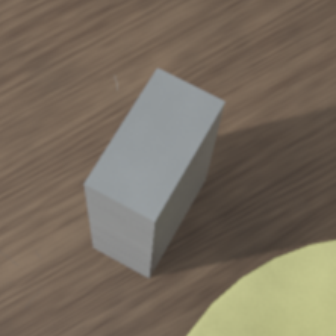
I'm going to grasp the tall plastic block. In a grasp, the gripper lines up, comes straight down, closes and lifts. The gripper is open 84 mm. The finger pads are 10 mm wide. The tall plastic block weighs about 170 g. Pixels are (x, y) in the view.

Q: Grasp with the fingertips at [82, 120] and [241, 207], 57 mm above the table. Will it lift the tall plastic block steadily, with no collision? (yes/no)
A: yes
